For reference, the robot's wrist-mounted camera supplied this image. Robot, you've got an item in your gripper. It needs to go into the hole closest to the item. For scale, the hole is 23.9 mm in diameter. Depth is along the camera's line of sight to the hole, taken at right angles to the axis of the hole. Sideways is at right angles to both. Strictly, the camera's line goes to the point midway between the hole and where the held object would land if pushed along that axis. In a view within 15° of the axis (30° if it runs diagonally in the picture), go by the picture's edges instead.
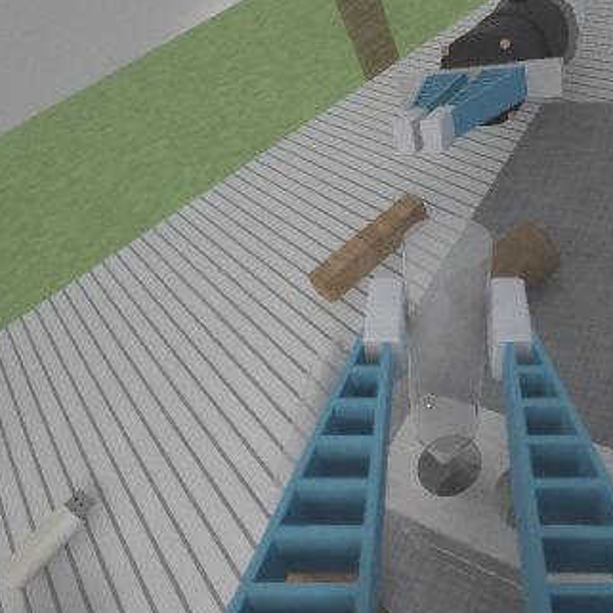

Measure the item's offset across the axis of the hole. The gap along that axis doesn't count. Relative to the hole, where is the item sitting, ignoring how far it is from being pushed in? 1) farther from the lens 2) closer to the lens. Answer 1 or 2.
2
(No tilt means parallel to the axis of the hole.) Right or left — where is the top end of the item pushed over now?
It is pushed over to the right.
